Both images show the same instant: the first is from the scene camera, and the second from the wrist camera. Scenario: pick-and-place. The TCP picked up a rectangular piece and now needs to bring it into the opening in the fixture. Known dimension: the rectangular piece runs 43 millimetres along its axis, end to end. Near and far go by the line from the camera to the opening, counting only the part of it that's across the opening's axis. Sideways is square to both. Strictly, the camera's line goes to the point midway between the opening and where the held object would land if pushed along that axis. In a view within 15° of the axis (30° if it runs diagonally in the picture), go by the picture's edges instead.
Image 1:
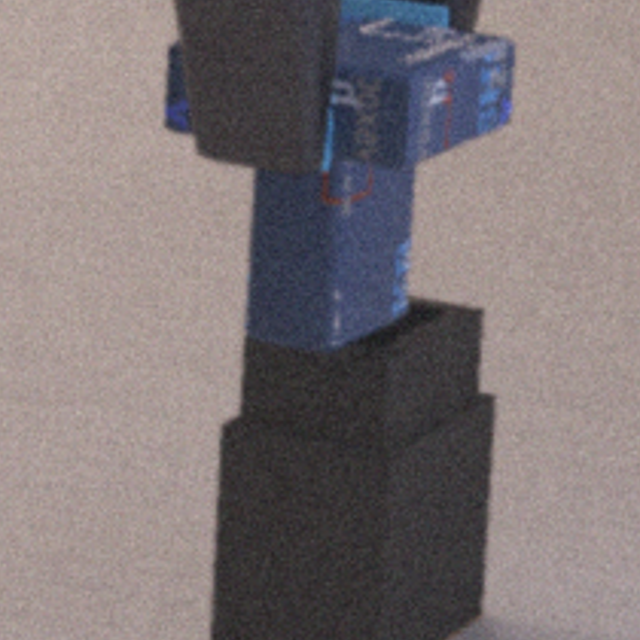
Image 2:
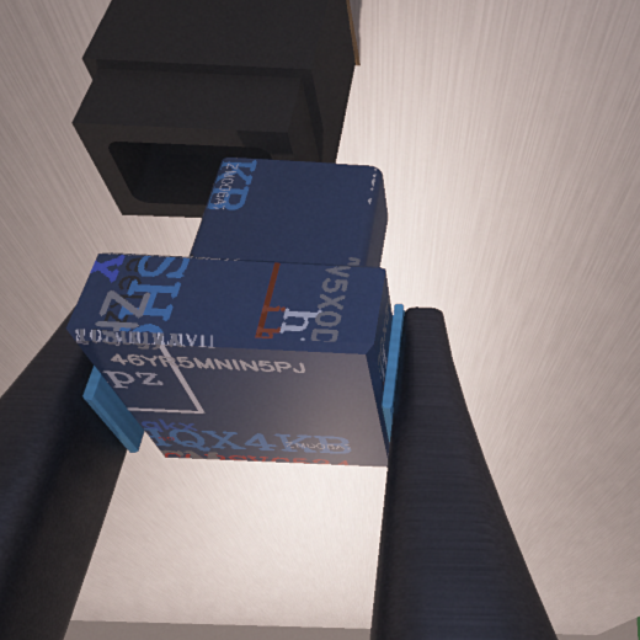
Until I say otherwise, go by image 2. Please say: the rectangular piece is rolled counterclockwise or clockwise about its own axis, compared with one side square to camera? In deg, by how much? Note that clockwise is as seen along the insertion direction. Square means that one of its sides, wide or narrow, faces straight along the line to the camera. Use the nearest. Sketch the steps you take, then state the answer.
Across its tip, its midline runs from [238, 182] to [379, 190]
Square to the camera, that would run from [236, 167] to [378, 205]
So it's rolled about 18° counterclockwise
So: Counterclockwise, 18 deg

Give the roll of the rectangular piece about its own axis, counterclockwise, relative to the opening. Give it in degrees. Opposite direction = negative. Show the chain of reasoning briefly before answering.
Across its tip, its midline runs from [238, 182] to [379, 190]
Matched to the opening, that would run from [238, 182] to [379, 190]
So it's rolled about 0°
So: 0

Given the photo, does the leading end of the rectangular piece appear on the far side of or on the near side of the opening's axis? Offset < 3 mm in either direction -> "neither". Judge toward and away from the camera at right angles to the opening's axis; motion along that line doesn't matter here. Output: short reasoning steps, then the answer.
Image 2: tip at [309, 186], opening at [199, 176]
Image 1: tip at [325, 329], opening at [365, 321]
Let g be the gap along the axis, d the offset away from image 2's camera, and s the offset to the right in image 2
s ≈ 17.6 mm
In image 2 it looks -4.2 mm out along the axis: 0.77 g + 0.63 d - 0.05 s = -4.2
In image 1 it looks -5.6 mm across the axis (right is positive): -0.7 d - 0.71 s = -5.6
Solving: g = 3.7 mm, d = -9.9 mm
So: Near side
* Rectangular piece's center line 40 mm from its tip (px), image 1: [343, 56]
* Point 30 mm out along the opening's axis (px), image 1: [376, 123]
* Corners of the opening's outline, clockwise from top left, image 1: [278, 332], [356, 293], [450, 310], [375, 350]
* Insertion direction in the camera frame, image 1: [-0.03, 0.98, 0.19]
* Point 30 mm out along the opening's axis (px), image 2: [152, 319]
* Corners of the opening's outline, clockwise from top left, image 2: [103, 140], [269, 147], [286, 208], [135, 202]
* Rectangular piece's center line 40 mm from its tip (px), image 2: [257, 395]
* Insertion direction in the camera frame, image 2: [0.00, -0.81, 0.58]
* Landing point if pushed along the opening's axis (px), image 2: [312, 170]
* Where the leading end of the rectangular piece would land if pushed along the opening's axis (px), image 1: [324, 354]

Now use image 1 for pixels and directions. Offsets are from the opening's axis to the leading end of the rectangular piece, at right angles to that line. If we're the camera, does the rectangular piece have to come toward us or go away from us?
away from us

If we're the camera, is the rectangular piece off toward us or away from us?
toward us
